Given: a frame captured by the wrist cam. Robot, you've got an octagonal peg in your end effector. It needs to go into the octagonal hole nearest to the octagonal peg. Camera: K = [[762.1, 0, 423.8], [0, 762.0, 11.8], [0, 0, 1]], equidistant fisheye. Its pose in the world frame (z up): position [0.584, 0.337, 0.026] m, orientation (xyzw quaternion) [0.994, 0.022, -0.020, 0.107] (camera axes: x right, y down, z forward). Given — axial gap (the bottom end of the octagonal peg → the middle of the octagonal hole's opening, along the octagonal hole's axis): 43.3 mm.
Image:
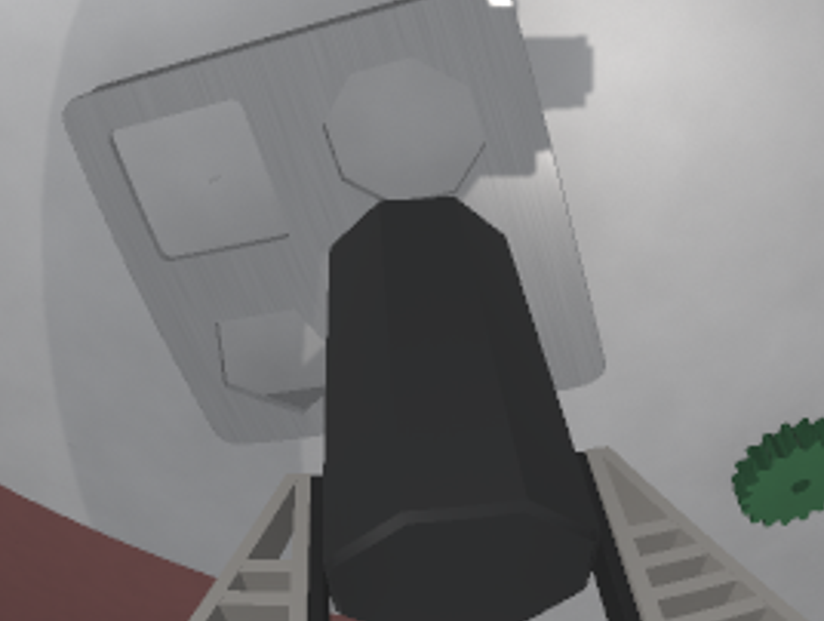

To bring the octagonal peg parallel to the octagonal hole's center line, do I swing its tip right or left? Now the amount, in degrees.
8.0 degrees right
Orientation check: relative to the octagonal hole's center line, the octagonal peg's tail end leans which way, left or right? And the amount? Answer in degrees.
8.0 degrees right
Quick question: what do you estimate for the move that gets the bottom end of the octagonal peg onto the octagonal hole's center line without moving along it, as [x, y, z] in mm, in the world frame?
[-6.8, 13.7, 0.0]
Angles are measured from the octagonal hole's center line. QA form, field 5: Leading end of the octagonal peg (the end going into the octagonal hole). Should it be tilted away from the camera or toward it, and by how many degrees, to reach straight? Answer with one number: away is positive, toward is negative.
3.8°
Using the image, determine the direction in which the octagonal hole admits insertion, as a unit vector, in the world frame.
[0.00, 0.00, -1.00]
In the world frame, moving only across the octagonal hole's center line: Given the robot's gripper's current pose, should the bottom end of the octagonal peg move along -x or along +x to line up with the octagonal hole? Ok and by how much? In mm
7 mm -x
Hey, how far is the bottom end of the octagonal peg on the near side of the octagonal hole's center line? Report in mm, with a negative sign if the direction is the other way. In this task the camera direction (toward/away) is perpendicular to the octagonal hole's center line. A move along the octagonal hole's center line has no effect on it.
-13
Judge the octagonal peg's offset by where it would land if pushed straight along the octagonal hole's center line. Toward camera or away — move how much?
13 mm toward the camera.
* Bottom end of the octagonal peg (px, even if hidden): [418, 268]
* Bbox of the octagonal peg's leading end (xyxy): [336, 199, 499, 329]
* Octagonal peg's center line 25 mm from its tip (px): [429, 343]
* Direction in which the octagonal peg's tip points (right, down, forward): [-0.08, -0.29, 0.95]
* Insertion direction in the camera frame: [0.04, -0.21, 0.98]
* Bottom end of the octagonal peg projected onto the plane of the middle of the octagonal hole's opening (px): [427, 184]
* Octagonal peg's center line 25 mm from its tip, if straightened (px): [412, 335]
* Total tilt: 8.9 degrees
